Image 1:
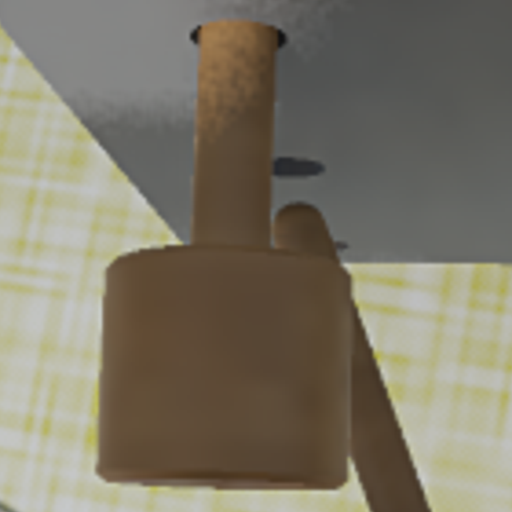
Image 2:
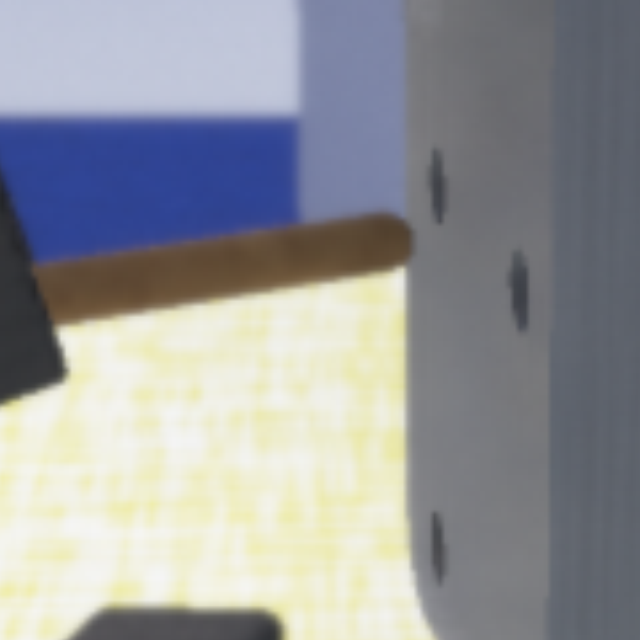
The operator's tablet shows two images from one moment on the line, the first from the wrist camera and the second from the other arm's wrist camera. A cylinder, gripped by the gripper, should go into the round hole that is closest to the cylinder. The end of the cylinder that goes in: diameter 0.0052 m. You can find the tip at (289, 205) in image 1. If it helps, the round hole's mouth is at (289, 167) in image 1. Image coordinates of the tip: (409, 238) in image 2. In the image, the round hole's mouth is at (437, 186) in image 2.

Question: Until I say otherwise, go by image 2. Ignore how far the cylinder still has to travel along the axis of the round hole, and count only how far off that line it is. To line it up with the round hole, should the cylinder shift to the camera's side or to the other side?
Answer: the camera's side
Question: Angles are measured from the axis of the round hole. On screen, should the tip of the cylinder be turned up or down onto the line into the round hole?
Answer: down
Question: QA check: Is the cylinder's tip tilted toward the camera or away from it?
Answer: The tip is tilted 20° away from the camera.
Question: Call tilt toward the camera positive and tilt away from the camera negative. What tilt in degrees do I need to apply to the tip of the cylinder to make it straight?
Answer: +20°
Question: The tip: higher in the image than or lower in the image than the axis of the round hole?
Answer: lower
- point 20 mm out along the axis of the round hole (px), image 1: (283, 391)
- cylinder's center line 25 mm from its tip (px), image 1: (382, 461)
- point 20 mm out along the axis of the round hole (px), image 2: (194, 196)
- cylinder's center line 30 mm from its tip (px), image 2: (75, 291)
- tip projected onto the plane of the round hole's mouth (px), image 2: (436, 236)
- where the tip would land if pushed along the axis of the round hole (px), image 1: (290, 181)
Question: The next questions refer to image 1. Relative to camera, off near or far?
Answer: Far
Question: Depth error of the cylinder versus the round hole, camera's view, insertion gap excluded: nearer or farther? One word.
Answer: farther
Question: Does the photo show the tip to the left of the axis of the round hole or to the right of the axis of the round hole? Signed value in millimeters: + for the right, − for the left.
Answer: 0
